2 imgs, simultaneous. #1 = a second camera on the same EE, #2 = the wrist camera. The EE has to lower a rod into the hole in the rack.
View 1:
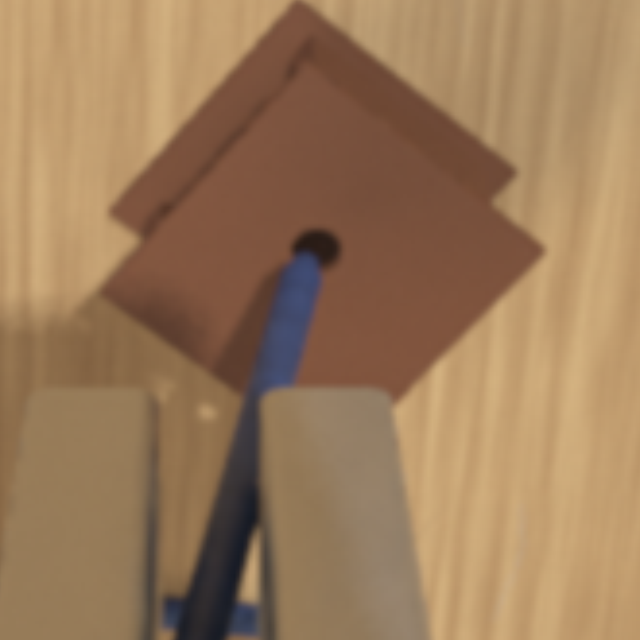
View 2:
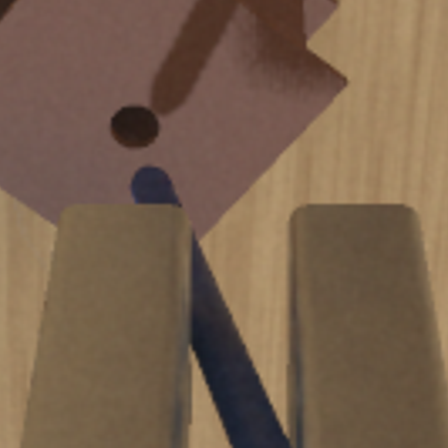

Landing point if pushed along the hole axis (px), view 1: [301, 233]
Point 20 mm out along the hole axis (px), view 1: [327, 351]
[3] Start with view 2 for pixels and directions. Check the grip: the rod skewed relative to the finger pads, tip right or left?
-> Left
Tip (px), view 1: [305, 264]
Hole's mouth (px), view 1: [316, 251]
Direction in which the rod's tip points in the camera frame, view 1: [0.20, -0.48, 0.85]
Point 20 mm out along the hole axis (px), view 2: [123, 229]
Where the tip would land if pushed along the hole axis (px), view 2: [149, 144]
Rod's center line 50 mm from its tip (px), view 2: [250, 422]
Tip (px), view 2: [146, 176]
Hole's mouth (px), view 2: [134, 127]
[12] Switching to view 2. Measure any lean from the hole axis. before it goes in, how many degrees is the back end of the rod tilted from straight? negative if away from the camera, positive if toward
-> +9.2°
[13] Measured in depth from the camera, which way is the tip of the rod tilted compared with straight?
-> Away from the camera
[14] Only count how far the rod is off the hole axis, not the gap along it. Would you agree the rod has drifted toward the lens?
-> No
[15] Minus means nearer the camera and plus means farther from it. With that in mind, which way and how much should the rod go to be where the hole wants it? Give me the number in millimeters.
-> -2 mm
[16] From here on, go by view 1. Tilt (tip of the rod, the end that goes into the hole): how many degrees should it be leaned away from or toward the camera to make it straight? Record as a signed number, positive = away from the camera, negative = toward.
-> 6.6°
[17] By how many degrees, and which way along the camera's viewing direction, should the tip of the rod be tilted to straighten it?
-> 6.6° away from the camera
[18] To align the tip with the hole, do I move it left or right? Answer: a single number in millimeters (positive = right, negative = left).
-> +1
